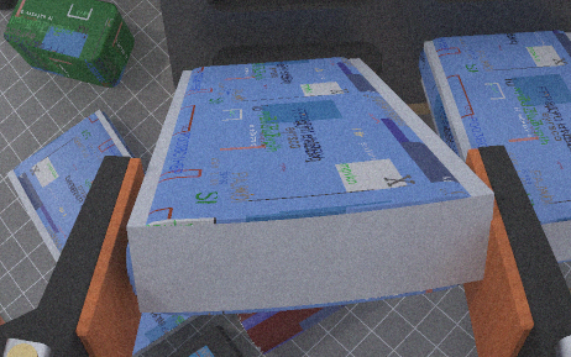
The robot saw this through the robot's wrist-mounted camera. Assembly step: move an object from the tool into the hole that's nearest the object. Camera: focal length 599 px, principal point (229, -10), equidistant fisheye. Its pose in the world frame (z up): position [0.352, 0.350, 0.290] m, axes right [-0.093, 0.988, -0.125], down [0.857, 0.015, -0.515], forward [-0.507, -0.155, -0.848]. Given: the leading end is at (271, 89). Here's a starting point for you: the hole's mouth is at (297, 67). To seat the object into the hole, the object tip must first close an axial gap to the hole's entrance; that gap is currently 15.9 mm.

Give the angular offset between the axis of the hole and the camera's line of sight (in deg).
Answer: 34

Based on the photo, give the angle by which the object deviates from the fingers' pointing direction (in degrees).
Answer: 22

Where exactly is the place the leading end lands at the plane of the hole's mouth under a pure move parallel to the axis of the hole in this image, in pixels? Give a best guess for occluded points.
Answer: (273, 63)

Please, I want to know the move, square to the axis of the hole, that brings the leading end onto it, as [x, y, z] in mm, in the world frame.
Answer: [0.5, 8.6, -1.7]

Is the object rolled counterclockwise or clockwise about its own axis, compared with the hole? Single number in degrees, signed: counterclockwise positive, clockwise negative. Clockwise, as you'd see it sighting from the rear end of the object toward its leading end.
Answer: 0

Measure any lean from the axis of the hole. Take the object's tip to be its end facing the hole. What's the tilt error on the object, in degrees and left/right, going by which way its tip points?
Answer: 5° left

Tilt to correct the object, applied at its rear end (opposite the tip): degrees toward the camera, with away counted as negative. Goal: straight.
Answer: -21°

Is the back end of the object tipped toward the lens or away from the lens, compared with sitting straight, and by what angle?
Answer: Toward the lens, 21°

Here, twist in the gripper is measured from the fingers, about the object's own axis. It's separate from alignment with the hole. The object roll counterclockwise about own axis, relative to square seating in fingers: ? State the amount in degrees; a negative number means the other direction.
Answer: 1

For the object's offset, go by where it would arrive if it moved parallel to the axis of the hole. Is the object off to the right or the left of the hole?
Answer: It's off to the left.

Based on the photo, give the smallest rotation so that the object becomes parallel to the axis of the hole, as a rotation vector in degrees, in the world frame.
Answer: [2, 21, -5]

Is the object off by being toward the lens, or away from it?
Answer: Toward the lens, 1.6 mm.

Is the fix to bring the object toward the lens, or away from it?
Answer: Away from the lens, 1.6 mm.

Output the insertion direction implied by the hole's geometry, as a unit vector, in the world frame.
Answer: [-0.84, -0.06, -0.54]
